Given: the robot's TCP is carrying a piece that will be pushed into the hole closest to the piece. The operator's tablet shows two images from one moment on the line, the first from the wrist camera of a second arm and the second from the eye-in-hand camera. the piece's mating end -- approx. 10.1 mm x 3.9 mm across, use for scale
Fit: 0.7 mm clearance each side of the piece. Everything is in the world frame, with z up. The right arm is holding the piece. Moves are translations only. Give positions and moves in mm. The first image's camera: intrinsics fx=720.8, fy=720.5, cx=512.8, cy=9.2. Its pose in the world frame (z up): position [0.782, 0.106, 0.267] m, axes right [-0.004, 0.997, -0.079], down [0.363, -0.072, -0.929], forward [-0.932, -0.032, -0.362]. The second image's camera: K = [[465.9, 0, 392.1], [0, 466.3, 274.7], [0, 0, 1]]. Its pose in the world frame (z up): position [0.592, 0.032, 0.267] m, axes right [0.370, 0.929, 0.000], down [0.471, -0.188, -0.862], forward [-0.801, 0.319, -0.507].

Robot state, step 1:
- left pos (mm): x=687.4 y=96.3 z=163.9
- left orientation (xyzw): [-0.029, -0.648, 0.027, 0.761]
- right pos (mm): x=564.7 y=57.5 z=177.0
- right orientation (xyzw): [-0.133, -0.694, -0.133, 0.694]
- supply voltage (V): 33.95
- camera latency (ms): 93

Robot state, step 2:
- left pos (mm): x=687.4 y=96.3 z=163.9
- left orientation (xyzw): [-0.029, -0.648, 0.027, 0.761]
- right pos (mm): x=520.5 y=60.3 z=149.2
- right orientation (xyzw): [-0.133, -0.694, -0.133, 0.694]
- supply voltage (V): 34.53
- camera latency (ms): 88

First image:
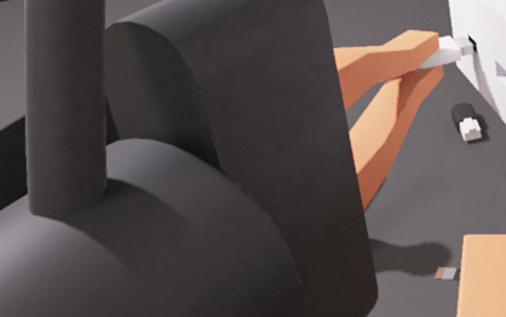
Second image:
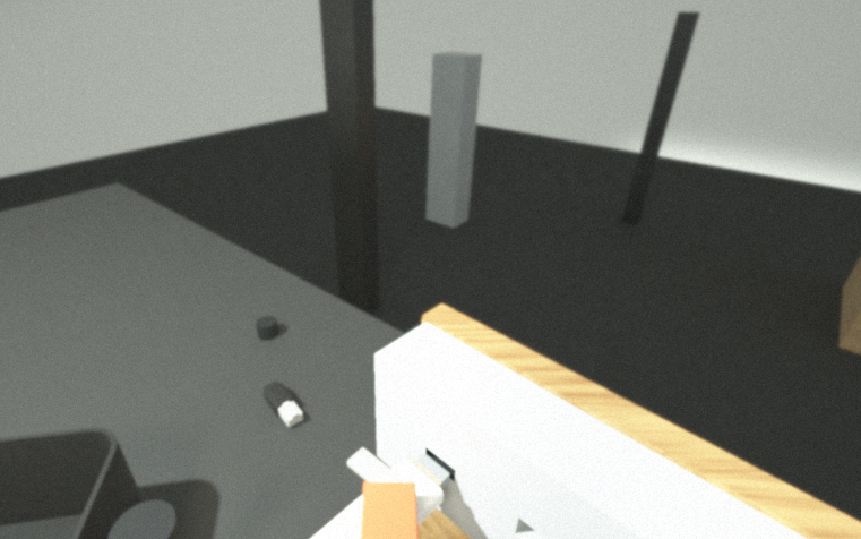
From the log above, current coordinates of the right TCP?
x=520.5 y=60.3 z=149.2
